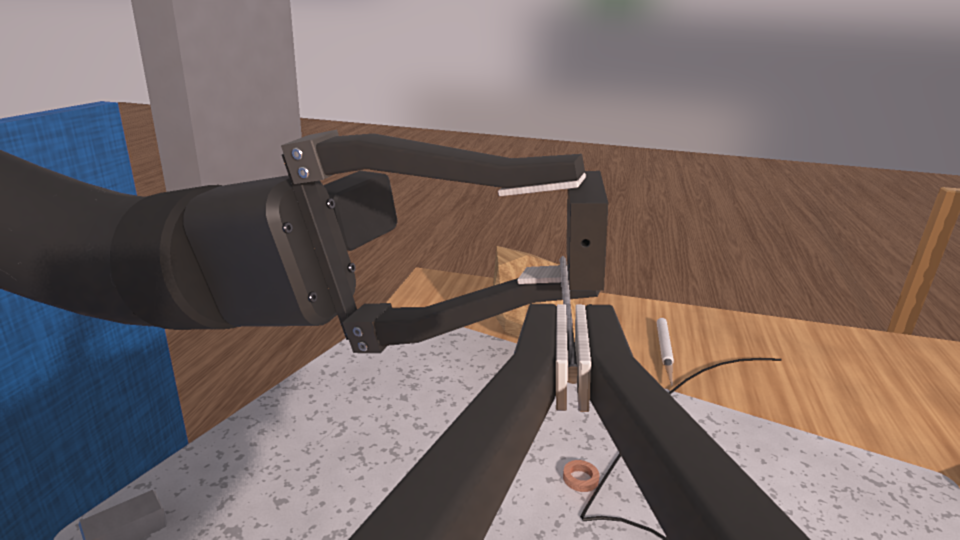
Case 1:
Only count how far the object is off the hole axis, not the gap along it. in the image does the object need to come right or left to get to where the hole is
right
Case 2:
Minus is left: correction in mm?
8.1 mm
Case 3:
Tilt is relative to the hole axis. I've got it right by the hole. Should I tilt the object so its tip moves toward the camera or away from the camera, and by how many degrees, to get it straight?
Tip toward the camera, 2°
